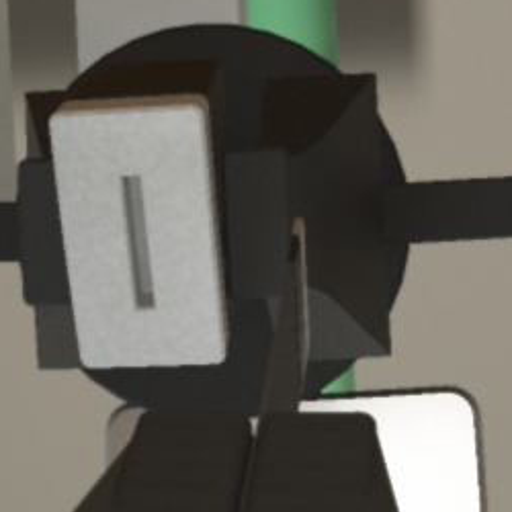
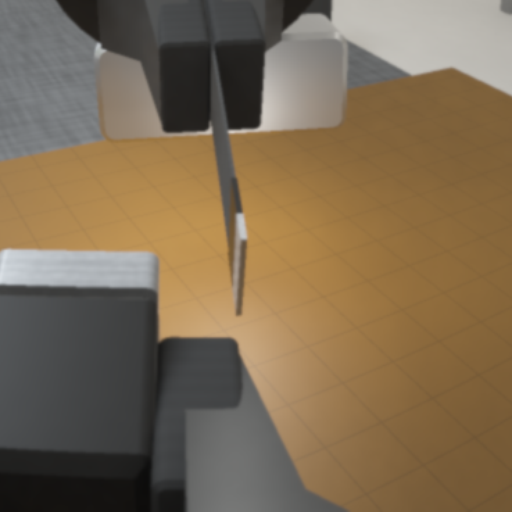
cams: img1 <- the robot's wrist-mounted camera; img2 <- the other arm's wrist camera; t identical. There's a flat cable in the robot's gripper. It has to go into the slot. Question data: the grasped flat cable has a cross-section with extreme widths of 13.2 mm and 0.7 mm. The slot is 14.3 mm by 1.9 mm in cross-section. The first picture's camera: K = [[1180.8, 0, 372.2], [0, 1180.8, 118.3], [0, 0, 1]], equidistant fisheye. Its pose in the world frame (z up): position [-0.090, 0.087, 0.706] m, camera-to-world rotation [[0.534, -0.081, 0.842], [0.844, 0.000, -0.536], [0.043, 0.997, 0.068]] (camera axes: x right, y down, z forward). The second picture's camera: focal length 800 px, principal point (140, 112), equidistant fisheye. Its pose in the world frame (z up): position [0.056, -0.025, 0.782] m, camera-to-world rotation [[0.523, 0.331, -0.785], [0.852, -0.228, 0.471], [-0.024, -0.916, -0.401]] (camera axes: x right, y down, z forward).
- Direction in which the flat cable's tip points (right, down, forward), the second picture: [0.02, 0.60, -0.80]
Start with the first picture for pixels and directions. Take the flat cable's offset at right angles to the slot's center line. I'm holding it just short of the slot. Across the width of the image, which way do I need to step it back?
To the left.
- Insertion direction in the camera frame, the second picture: [-0.04, 0.57, -0.82]
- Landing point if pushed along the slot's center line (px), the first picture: (304, 253)
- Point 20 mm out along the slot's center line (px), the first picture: (103, 325)
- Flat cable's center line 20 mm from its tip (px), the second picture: (224, 164)
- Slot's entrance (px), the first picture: (138, 243)
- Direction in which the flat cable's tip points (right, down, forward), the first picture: [0.02, -0.30, 0.95]
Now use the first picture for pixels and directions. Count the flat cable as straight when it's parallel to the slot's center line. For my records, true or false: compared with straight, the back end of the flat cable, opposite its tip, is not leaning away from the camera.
False
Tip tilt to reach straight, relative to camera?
3° away from the camera.
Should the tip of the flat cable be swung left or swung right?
It should be swung left.
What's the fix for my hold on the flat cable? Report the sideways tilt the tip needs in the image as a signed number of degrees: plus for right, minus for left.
-2°
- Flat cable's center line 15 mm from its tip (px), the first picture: (290, 357)
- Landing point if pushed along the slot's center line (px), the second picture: (245, 331)
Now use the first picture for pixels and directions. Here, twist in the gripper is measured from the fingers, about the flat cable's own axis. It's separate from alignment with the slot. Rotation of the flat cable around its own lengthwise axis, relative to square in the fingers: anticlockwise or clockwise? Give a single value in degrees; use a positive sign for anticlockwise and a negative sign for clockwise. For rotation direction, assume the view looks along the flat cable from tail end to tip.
0
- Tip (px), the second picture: (241, 279)
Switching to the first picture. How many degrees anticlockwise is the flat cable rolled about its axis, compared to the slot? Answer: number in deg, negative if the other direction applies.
-1
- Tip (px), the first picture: (302, 281)
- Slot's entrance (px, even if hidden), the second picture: (87, 340)
